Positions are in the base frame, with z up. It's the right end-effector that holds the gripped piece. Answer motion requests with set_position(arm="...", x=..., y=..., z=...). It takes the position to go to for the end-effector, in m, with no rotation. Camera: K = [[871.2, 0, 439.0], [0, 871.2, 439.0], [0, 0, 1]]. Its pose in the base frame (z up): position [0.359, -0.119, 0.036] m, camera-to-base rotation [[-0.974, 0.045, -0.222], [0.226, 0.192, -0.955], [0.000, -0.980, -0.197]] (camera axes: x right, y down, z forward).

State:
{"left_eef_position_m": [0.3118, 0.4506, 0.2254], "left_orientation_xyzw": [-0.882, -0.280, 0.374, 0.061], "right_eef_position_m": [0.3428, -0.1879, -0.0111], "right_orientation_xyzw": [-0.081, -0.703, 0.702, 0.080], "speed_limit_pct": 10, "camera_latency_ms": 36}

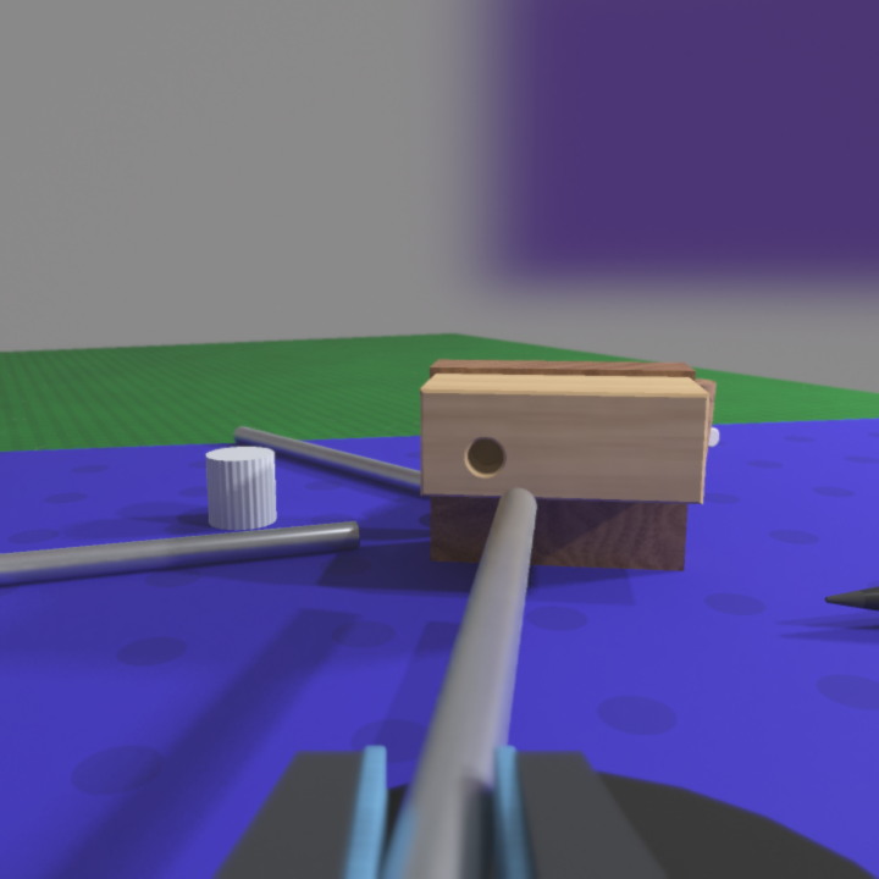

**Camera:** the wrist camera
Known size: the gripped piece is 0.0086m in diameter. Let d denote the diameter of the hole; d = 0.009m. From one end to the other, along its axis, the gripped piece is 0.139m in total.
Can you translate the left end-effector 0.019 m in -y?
set_position(arm="left", x=0.3118, y=0.4316, z=0.2254)
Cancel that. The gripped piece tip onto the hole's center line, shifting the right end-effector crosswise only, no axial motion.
set_position(arm="right", x=0.3509, y=-0.1908, z=-0.0036)
